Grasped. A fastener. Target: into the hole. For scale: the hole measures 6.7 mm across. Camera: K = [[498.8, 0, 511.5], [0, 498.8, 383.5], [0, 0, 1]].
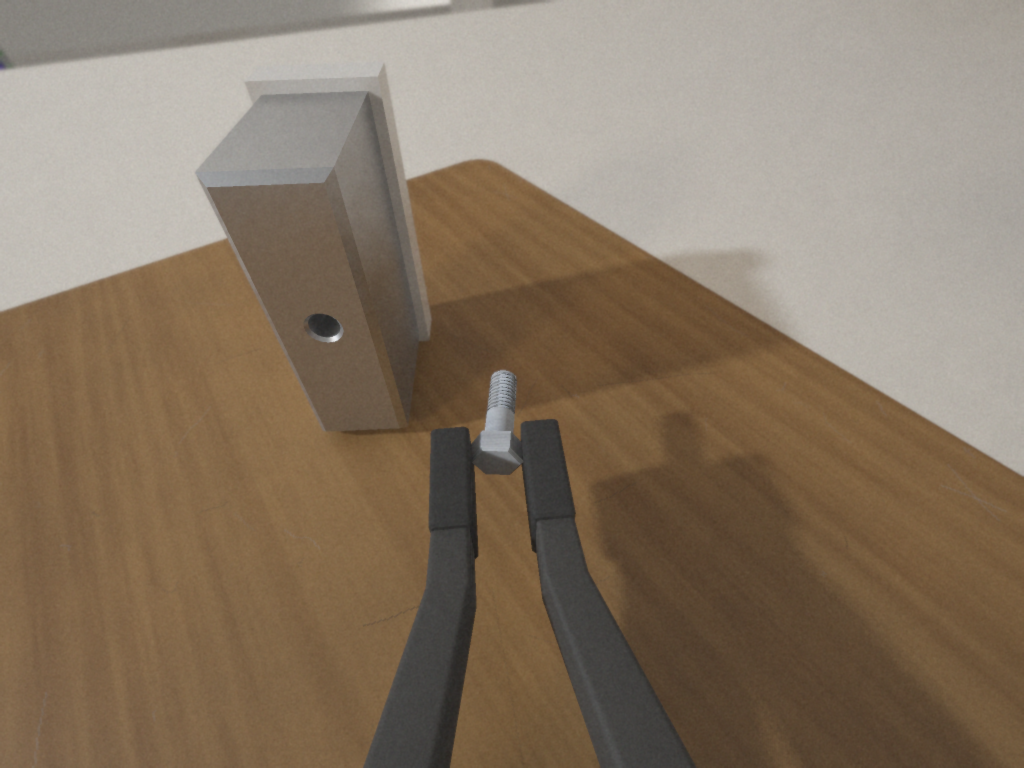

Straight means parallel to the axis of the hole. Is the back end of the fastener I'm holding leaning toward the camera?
No.

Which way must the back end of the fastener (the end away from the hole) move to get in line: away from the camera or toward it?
Toward it

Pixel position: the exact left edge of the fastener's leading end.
[491, 376]

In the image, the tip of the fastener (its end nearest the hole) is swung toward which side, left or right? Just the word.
right

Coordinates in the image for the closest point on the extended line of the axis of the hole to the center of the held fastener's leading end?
[315, 352]

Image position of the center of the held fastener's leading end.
[504, 378]

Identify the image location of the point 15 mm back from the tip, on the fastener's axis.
[499, 433]

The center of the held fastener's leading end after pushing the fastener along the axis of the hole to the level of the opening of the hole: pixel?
[503, 355]

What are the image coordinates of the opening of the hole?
[323, 328]

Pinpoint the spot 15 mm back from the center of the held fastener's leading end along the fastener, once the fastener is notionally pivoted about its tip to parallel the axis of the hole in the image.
[506, 433]

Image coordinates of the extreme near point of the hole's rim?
[322, 316]
